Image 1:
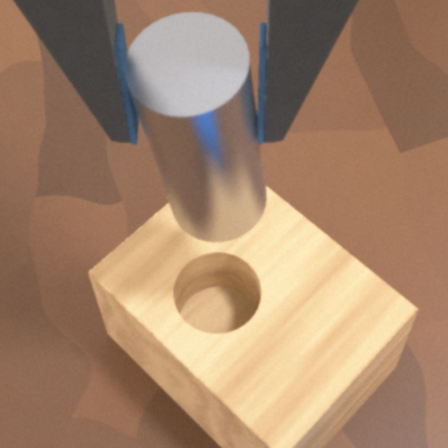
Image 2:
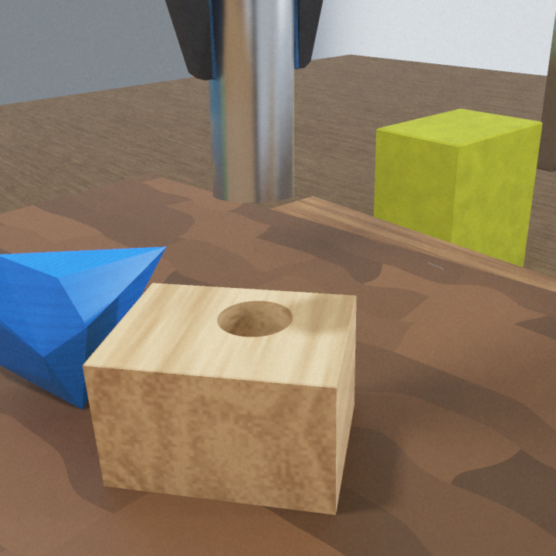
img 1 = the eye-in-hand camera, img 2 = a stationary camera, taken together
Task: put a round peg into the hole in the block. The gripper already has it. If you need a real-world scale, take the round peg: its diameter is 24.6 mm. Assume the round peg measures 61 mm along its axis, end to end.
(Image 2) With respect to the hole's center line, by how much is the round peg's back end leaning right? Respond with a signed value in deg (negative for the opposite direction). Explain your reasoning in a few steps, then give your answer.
Lower end at x=253, y=194
50 mm back along its center line: x=250, y=17
If it were straight, that would be at x=244, y=18
The difference has a component of 5.4 px right
At about 3.62 px/mm, that's 5.4 / 3.62 = 1.5 mm
Its back end leans asin(1.5 / 50) = 2° that way, so its lower end points left
So: 2

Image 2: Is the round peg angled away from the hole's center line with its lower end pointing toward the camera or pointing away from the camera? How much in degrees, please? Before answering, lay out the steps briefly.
If it were straight, the round peg would be seen about 72° from end-on
It's seen about 79° from end-on
Its back end leans 79 - 72 = 7° away from the camera, so its lower end points toward the camera
So: Toward, 7°

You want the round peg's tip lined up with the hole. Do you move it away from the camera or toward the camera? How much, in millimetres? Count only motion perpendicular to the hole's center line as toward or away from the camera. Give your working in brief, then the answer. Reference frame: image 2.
Image 2: lower end at x=253, y=194, hole at x=254, y=318
Image 1: lower end at x=218, y=197, hole at x=217, y=291
Let g be the gap along the axis, d the offset away from image 2's camera, and s the offset to the right in image 2
s ≈ 1.4 mm
In image 2 it looks 37.5 mm out along the axis: 0.88 g + 0.47 d = 37.5
In image 1 it looks 23.4 mm out along the axis: 0.42 g - 0.76 d + 0.49 s = 23.4
Solving: g = 45.2 mm, d = -4.9 mm
So: Away, 4.9 mm
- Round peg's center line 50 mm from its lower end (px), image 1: x=193, y=91
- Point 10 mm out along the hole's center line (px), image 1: x=216, y=276
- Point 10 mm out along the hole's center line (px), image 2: x=253, y=291
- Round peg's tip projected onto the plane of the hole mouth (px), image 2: x=259, y=324
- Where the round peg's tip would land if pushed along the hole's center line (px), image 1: x=221, y=276

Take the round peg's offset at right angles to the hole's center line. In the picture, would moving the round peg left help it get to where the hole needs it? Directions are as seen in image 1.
Yes

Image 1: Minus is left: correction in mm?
-1.5 mm

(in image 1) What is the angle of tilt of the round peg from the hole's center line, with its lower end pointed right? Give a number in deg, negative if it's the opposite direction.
5

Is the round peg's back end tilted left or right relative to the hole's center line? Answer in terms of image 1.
Left
